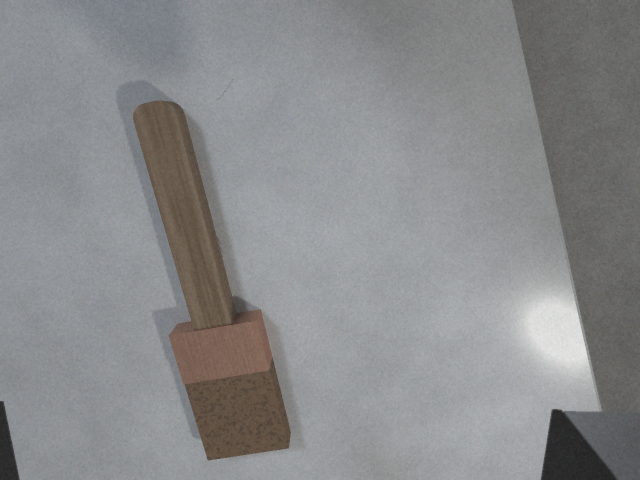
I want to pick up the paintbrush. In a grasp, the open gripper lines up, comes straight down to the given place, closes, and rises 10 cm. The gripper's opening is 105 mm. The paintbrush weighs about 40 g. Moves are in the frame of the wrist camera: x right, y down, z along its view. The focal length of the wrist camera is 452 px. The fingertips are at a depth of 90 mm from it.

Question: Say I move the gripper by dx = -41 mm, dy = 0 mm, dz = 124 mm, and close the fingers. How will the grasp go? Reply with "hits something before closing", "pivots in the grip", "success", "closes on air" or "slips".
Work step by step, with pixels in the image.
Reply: Open fingertips: (105, 327) and (325, 330)
Their height above the table: 8 mm
Way in: clear.
The fingers overlap it by 5 mm from their tips.
Width at the pads: 43 mm
Once gripped, the pads press on it about 5° from head-on.
Weight: about 40 g
Center of mass: (215, 322), 3 mm horizontally from the middle of where it's gripped
The pads can hold that.
Answer: success

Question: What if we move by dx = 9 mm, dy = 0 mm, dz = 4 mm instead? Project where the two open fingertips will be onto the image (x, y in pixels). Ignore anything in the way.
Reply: (69, 437) and (576, 445)

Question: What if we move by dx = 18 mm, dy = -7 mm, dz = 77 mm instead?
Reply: (202, 332) and (488, 335)

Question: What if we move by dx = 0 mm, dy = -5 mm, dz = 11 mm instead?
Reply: (48, 402) and (518, 408)
